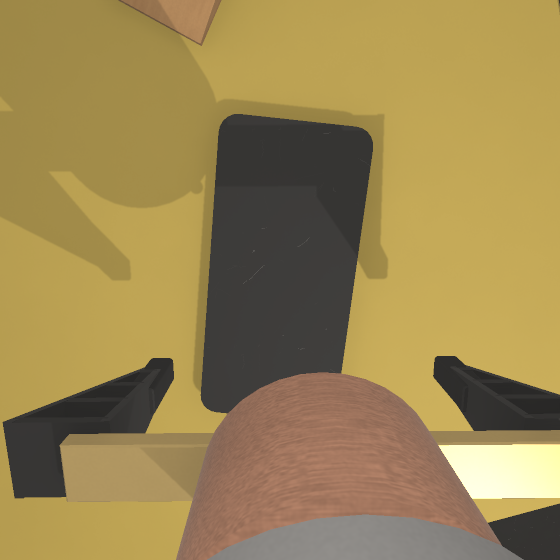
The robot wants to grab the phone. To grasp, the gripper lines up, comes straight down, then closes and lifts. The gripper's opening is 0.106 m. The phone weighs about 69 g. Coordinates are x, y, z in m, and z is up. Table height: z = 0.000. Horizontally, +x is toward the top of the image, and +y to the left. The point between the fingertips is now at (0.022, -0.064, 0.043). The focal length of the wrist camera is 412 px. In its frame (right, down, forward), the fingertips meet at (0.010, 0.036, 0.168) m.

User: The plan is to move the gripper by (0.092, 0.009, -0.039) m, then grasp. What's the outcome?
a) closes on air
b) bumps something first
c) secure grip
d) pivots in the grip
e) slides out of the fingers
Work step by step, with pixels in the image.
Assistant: Open fingertips: (164, 143) and (398, 142)
Their height above the table: 0.005 m
Way in: clear.
The fingers overlap it by 0.004 m from their tips.
Width at the pads: 0.068 m
Once gripped, the pads press on it head-on.
Weight: about 69 g
Center of mass: (281, 277), 0.063 m horizontally from the middle of where it's gripped
The pads can hold that.
Answer: c
